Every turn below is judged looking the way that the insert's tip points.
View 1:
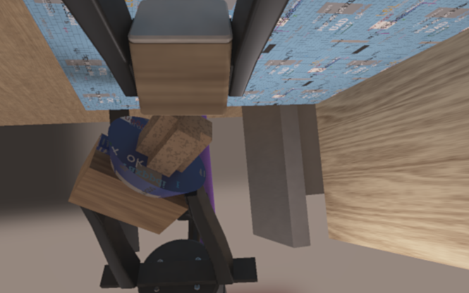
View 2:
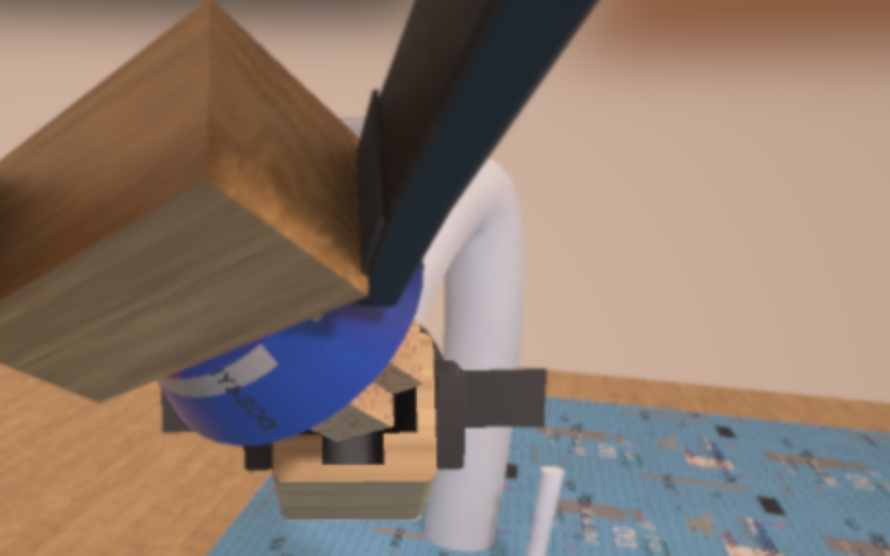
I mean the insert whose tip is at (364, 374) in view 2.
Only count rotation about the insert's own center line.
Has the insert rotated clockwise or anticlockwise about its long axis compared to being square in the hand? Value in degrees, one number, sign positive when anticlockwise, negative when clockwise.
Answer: 0
